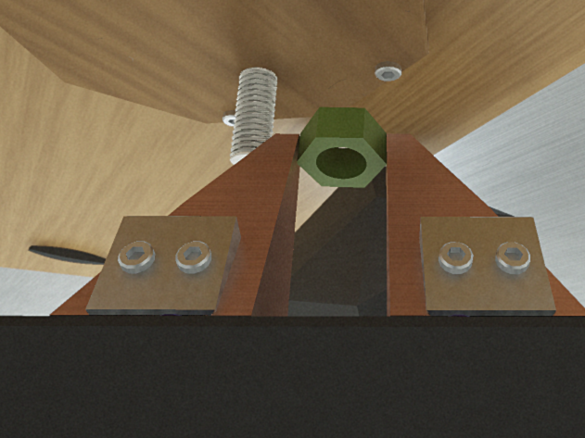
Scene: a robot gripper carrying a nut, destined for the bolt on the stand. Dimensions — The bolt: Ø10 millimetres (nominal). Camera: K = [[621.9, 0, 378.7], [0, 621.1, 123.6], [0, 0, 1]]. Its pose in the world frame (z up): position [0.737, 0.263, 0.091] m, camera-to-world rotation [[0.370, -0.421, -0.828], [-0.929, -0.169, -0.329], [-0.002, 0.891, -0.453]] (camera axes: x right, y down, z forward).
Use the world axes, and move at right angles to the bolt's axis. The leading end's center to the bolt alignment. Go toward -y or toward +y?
+y
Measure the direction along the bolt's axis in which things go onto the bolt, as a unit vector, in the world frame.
[0.00, 0.00, -1.00]
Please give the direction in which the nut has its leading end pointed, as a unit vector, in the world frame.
[-0.24, -0.12, -0.96]
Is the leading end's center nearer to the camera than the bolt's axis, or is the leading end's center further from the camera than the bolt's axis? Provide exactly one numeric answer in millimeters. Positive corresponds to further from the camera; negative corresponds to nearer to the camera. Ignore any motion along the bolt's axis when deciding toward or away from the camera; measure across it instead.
-25
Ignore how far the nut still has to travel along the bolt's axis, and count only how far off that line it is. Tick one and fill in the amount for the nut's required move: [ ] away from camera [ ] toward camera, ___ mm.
Away from camera, 25 mm
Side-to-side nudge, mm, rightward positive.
-21 mm
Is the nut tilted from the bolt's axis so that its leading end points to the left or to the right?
Right
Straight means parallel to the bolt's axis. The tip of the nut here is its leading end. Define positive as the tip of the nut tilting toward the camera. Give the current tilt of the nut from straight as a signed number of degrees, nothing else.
-15
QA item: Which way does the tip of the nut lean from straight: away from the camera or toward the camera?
The tip leans 15° away from the camera.
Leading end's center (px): (344, 132)
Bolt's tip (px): (249, 162)
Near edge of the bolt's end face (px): (249, 154)
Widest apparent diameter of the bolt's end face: 40 px
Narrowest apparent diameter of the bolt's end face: 15 px
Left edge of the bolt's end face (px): (230, 160)
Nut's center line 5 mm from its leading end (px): (342, 150)
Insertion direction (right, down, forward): [0.00, -0.89, 0.45]
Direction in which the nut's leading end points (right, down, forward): [0.03, -0.74, 0.67]
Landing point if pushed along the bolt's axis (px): (344, 122)
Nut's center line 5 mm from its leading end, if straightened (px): (343, 153)
